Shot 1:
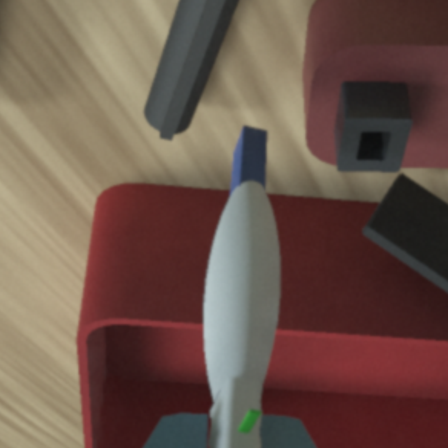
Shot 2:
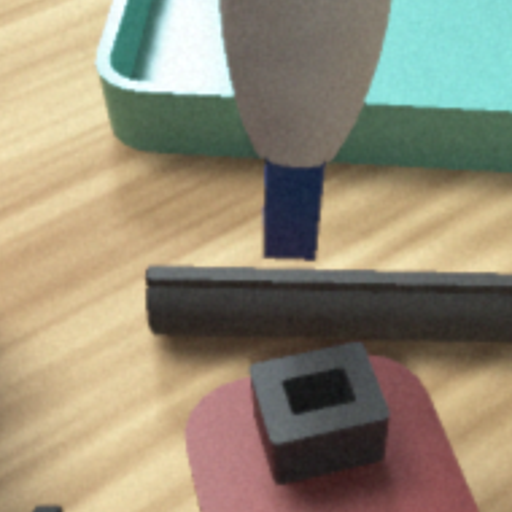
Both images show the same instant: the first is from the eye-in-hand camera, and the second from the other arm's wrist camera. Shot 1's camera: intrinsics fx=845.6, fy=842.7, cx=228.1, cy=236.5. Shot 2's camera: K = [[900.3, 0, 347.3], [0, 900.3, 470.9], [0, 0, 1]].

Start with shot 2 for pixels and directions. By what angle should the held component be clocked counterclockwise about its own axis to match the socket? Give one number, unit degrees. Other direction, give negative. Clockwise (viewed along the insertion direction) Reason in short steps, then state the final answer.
Across its leading end, its midline runs from (262, 247) to (315, 250)
Matched to the socket, that would run from (263, 252) to (314, 245)
So it's rolled about 14° clockwise
=> 14
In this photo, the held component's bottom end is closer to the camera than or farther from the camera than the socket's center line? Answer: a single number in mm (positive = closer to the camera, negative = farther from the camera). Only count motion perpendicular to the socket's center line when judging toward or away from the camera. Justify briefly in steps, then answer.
Shot 2: leading end at (289, 248), socket at (318, 390)
Shot 1: leading end at (250, 140), socket at (373, 146)
Let g be the gap along the axis, d the offset away from shot 2's camera, and s the offset to the right in shot 2
s ≈ -3.7 mm
In shot 2 it looks 20.2 mm out along the axis: 0.6 g + 0.8 d + 0.02 s = 20.2
In shot 1 it looks -4.1 mm out along the axis: 0.75 g - 0.3 d - 0.59 s = -4.1
Solving: g = 1.4 mm, d = 24.3 mm
=> -24.3
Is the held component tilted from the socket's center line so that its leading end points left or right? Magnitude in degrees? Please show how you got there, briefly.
Leading end at (289, 248)
30 mm back along its center line: (302, 48)
If it were straight, that would be at (282, 56)
The difference has a component of 19.9 px right
At about 8.68 px/mm, that's 19.9 / 8.68 = 2.3 mm
Its tail end leans asin(2.3 / 30) = 4° that way, so its leading end points left
=> left, 4 degrees
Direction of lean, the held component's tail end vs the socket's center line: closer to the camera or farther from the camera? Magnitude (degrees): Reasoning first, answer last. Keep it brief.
If it were straight, the held component would be seen about 46° from end-on
It's seen about 49° from end-on
Its tail end leans 49 - 46 = 3° farther from the camera, so its leading end points closer to the camera
=> farther, 3 degrees
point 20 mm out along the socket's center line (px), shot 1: (382, 226)
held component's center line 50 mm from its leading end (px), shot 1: (238, 356)
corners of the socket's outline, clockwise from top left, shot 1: (361, 131), (391, 131), (384, 161), (355, 160)
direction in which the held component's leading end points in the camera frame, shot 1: [0.05, -0.75, 0.65]
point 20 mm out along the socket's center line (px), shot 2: (319, 282)
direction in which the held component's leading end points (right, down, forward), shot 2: [-0.10, 0.57, 0.81]
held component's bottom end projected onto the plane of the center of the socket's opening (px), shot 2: (289, 255)
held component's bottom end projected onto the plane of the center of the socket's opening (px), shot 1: (250, 135)
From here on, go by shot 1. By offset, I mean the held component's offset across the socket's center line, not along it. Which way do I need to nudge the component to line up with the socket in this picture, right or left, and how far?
Right, 24.0 mm
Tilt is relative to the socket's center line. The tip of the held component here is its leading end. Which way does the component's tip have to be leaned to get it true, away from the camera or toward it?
Toward
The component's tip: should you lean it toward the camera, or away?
toward
